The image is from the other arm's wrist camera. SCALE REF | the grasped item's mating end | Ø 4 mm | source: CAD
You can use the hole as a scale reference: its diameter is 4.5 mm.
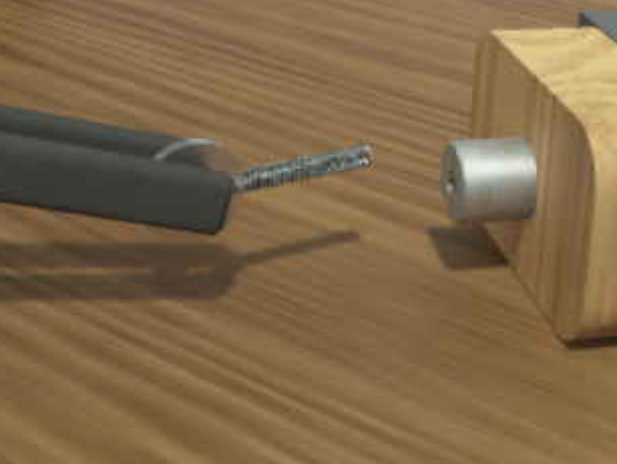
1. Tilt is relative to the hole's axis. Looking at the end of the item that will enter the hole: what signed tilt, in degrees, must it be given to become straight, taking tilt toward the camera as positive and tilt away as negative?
16°
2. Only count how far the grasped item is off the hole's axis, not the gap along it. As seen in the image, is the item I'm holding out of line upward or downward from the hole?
upward
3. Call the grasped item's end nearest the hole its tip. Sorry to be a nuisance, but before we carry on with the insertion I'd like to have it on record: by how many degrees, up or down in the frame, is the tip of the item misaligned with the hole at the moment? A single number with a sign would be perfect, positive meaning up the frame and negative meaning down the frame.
+7°
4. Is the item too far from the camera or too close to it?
Too far from the camera, by 4.8 mm.
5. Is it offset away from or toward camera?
Away
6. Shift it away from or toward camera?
Toward
